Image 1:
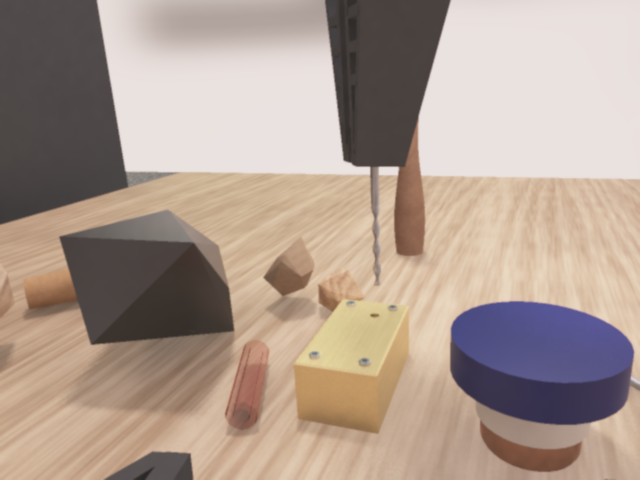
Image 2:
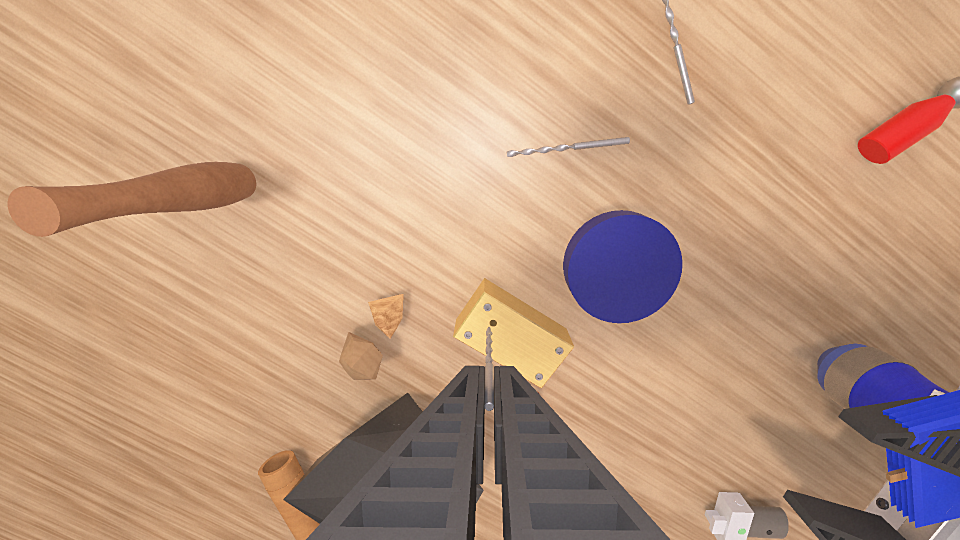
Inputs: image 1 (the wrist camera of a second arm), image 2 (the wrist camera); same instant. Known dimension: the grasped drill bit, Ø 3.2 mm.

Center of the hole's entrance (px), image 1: (374, 315)
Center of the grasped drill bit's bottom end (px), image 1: (377, 285)
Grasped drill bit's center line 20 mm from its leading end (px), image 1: (376, 236)
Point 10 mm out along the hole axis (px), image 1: (374, 291)
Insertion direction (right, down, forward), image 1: [0.05, 0.95, 0.30]
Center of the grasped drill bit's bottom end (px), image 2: (489, 329)
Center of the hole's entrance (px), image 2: (493, 323)
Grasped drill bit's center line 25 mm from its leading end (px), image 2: (489, 356)
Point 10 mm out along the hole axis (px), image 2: (493, 332)
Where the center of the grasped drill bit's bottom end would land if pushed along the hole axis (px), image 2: (489, 319)
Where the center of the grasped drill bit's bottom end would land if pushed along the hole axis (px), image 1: (378, 312)
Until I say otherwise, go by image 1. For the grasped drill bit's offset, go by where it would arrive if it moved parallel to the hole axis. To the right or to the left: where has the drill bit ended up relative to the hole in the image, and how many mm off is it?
To the right, 1 mm
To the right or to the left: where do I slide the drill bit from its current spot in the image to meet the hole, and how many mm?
To the left, 1 mm
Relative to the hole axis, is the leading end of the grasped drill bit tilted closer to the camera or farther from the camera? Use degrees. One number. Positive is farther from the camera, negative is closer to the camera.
0
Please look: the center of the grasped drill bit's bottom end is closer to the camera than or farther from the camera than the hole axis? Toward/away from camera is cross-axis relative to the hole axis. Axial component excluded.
Farther
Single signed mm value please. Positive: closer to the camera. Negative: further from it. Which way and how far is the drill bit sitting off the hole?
-2
